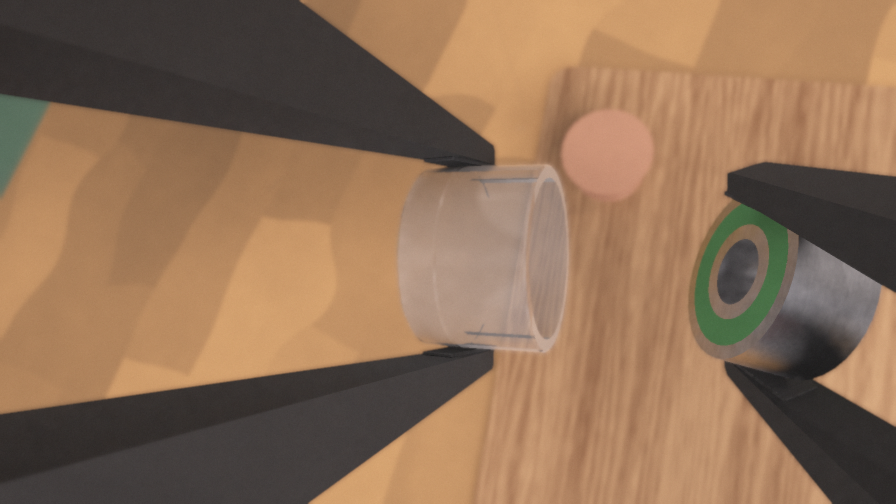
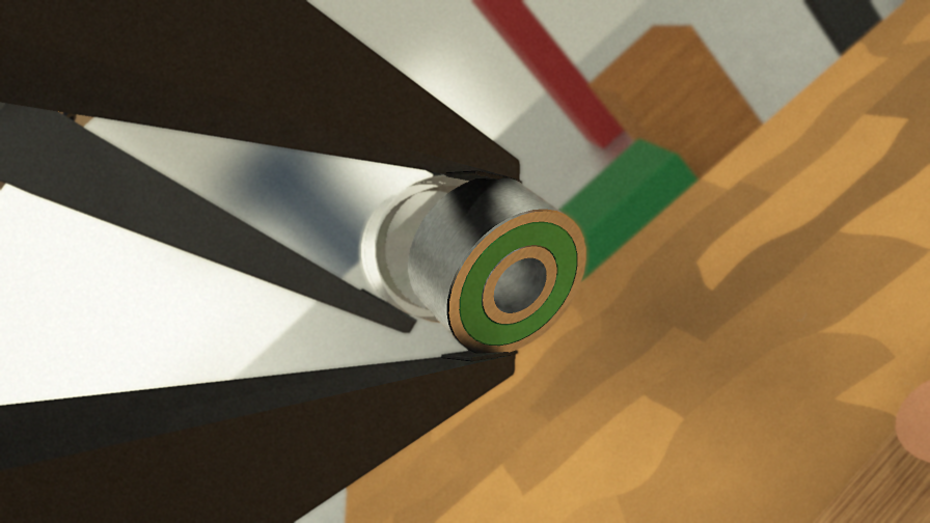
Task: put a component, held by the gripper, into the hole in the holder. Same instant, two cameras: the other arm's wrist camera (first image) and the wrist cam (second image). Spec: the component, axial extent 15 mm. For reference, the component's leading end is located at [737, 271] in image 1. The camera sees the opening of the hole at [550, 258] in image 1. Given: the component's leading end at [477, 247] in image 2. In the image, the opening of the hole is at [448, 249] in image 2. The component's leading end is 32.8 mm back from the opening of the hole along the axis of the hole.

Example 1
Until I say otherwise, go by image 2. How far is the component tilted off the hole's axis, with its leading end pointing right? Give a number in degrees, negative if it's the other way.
-17
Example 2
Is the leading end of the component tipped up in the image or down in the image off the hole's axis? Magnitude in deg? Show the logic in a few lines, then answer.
Leading end at [477, 247]
10 mm back along its center line: [505, 272]
If it were straight, that would be at [493, 246]
The difference has a component of 25.5 px down in the image
At about 5.44 px/mm, that's 25.5 / 5.44 = 4.7 mm
Its rear end leans asin(4.7 / 10) = 28° that way, so its leading end points up in the image
So: 28° up
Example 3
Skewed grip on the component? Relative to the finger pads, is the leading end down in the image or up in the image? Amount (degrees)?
27° up
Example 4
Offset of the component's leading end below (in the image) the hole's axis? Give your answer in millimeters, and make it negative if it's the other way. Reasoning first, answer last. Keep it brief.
Leading end at [477, 247], hole at [448, 249]
Gap along the axis ≈ 32.8 mm
Pushed straight in, it lands at [437, 250]
Its miss has a component of 0.8 px down in the image
Scale that way ≈ 4.19 px/mm
Offset = 0.8 / 4.19 = 0.2 mm
So: +0.2
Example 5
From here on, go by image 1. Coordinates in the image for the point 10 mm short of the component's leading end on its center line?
[788, 286]
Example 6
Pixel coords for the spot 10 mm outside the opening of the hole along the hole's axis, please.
[603, 259]
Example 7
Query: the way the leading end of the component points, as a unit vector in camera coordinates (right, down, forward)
[-0.95, -0.27, -0.16]
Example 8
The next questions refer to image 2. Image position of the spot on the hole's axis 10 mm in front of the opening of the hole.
[459, 248]
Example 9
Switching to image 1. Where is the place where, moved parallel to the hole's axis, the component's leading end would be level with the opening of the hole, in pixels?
[547, 266]
